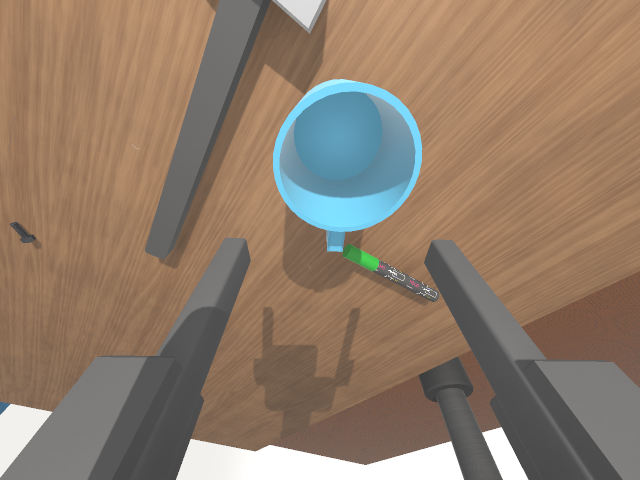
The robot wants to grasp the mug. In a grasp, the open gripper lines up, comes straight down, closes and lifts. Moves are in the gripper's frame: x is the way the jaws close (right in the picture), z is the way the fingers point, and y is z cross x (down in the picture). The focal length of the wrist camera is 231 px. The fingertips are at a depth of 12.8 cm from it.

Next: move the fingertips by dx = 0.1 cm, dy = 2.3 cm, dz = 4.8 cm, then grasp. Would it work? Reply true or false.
true
